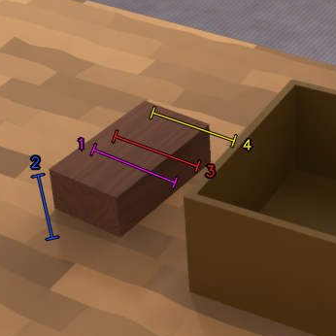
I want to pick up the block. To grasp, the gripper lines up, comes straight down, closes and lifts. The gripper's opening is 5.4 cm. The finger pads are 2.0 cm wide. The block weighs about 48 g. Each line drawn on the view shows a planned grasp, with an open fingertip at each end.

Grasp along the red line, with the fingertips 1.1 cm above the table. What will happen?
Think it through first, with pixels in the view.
Open fingertips: [115, 136] and [197, 166]
Way in: clear.
The fingers overlap it by 1.3 cm from their tips.
Width at the pads: 4.3 cm
Once gripped, the pads press on it head-on.
Weight: about 48 g
Center of mass: [133, 165], 1.8 cm horizontally from the middle of where it's gripped
The pads can hold that.
Answer: It's held firmly, and lifts cleanly.
